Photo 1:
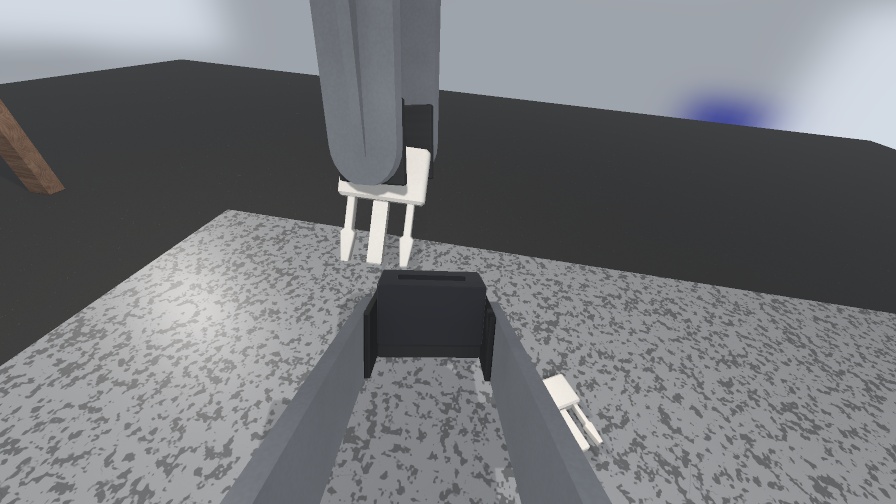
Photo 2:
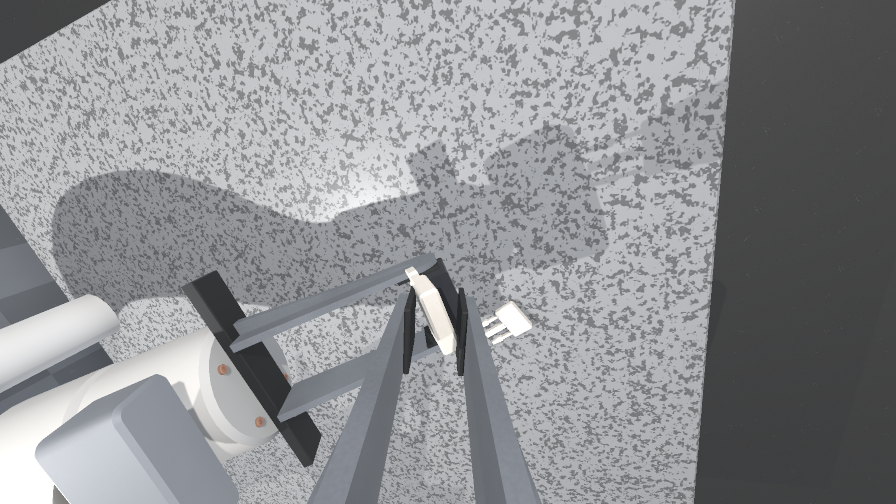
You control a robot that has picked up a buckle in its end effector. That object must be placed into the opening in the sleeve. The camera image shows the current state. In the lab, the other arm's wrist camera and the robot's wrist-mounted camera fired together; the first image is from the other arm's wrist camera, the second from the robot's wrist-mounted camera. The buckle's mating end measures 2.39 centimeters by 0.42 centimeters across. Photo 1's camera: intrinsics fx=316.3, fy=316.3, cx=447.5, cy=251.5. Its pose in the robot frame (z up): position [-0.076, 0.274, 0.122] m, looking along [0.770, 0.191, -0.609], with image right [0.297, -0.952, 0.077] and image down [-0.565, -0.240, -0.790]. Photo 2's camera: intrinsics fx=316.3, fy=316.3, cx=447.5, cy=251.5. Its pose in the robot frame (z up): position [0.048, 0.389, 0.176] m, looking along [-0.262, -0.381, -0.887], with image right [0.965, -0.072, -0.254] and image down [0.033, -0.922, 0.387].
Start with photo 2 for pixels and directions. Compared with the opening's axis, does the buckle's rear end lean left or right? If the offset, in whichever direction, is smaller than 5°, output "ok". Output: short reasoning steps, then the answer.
Tip at [417, 287]
30 mm back along its center line: [434, 314]
If it were straight, that would be at [419, 314]
The difference has a component of 14.8 px right
At about 2.6 px/mm, that's 14.8 / 2.6 = 5.7 mm
Its rear end leans asin(5.7 / 30) = 11° that way, so its tip points left
Answer: right
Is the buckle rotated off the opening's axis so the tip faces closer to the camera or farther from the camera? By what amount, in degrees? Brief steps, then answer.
Tip at [417, 287]
30 mm back along its center line: [434, 314]
If it were straight, that would be at [419, 314]
The difference has a component of 3.2 px farther from the camera
At about 2.38 px/mm, that's 3.2 / 2.38 = 1.3 mm
Its rear end leans asin(1.3 / 30) = 2° that way, so its tip points closer to the camera
Answer: 2° closer
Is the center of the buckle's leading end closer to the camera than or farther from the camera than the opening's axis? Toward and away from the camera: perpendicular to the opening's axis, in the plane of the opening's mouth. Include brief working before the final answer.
Photo 2: tip at [417, 287], opening at [445, 309]
Photo 1: tip at [374, 263], opening at [432, 277]
Let g be the gap along the axis, d the offset away from photo 2's camera, and s the offset to the right in photo 2
s ≈ -11.5 mm
In photo 2 it looks -13.6 mm out along the axis: 0.43 g + 0.9 d + 0.07 s = -13.6
In photo 1 it looks 3.9 mm out along the axis: 0.95 g - 0.06 d + 0.31 s = 3.9
Solving: g = 6.8 mm, d = -17.4 mm
Answer: closer
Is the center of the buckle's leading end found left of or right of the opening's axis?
left
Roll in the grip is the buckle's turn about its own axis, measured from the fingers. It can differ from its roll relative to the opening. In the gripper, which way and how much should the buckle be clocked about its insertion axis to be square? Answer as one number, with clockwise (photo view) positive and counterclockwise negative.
24°
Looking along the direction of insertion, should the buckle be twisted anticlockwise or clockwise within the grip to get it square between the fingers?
clockwise
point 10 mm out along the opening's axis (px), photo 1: [433, 251]
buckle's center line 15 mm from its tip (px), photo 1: [380, 218]
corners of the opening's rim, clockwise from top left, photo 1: [397, 274], [465, 276], [467, 281], [396, 279]
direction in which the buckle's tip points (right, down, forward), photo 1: [-0.13, 0.99, 0.06]
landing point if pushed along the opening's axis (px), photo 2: [416, 282]
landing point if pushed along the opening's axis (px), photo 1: [374, 282]
